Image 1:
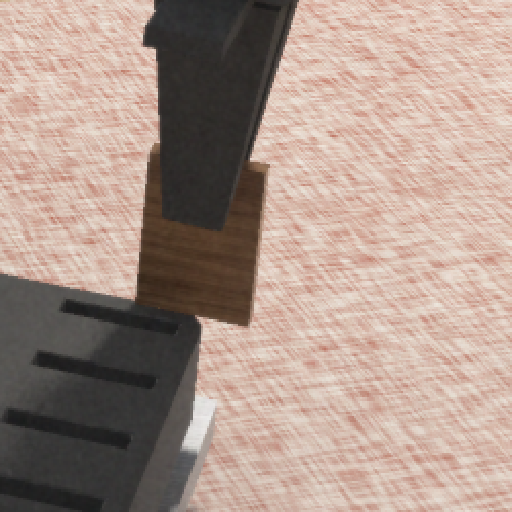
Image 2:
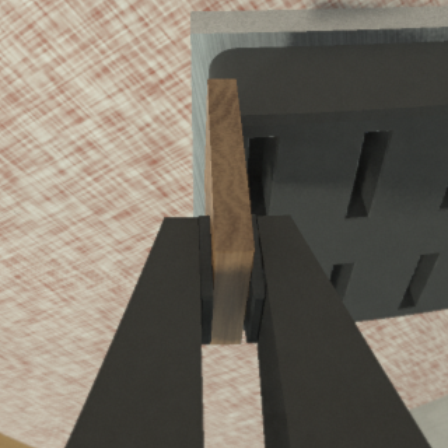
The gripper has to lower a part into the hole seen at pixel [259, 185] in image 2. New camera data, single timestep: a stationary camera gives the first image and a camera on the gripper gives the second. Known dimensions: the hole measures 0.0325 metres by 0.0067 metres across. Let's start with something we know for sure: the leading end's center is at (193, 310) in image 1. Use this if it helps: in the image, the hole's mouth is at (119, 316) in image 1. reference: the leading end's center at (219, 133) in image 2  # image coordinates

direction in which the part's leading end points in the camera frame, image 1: [-0.06, 0.93, 0.36]
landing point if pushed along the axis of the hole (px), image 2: (219, 132)
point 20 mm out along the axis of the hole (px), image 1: (125, 252)
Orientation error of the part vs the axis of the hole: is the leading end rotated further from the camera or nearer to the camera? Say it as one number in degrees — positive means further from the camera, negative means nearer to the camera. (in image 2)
0
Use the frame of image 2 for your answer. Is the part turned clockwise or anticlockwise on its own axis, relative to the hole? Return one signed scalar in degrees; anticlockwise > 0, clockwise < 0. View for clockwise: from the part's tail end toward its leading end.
-1
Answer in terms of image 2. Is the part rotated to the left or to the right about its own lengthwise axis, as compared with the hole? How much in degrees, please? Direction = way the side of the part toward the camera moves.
right, 1 degree
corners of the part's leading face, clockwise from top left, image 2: (207, 78), (236, 78), (229, 180), (204, 180)
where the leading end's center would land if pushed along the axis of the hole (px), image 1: (193, 311)
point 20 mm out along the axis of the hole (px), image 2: (267, 245)
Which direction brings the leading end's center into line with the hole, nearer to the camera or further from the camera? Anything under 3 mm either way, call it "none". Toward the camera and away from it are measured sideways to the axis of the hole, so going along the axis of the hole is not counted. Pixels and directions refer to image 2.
further
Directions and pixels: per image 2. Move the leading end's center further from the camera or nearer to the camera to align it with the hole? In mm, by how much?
further, 19.7 mm
